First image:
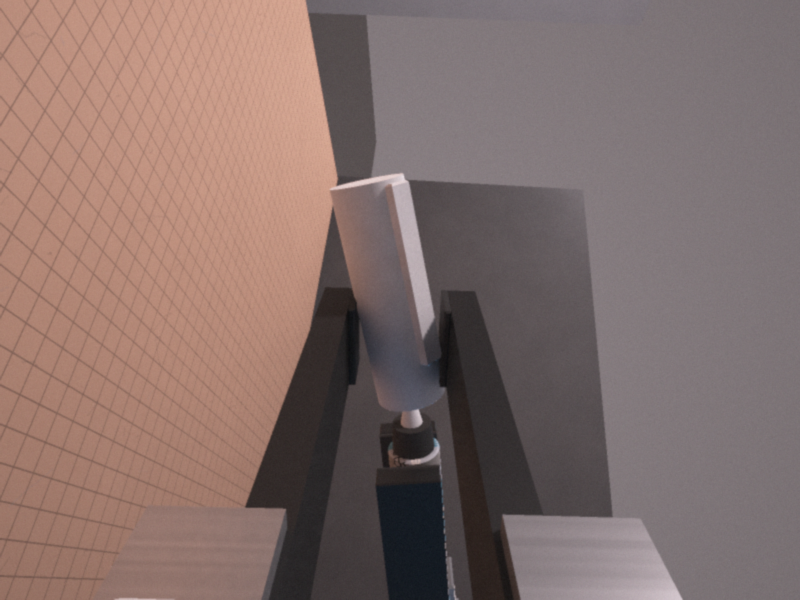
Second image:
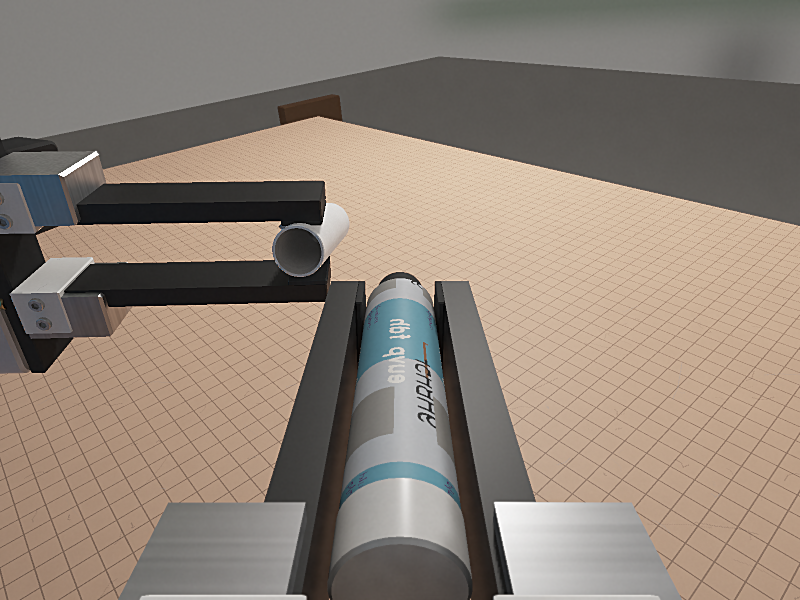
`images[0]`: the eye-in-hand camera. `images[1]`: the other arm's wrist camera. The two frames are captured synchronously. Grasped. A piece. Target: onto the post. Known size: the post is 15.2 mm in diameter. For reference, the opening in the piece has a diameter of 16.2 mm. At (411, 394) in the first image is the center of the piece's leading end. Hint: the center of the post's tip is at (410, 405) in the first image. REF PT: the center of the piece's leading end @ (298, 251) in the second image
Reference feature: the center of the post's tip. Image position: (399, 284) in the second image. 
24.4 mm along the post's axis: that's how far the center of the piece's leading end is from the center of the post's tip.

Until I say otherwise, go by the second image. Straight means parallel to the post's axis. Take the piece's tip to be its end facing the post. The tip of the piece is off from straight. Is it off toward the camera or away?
toward
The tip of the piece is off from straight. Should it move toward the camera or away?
away
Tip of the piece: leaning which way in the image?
Left
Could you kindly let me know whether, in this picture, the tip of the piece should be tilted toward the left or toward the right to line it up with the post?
The tip should be tilted toward the right.
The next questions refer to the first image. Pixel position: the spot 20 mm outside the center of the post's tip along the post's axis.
(405, 353)
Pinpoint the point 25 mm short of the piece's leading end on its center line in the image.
(393, 309)
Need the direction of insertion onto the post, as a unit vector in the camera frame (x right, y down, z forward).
[0.08, 0.93, 0.35]
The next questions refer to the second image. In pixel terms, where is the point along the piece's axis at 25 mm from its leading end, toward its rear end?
(313, 237)
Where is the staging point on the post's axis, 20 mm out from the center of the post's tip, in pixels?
(399, 261)
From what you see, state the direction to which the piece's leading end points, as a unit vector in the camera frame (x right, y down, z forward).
[-0.06, 0.30, -0.95]
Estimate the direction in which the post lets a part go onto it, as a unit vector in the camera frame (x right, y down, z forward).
[0.00, 0.41, -0.91]
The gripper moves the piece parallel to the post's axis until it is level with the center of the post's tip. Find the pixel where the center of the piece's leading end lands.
(284, 278)
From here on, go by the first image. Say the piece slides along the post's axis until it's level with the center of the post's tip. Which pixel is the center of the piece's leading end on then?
(417, 469)
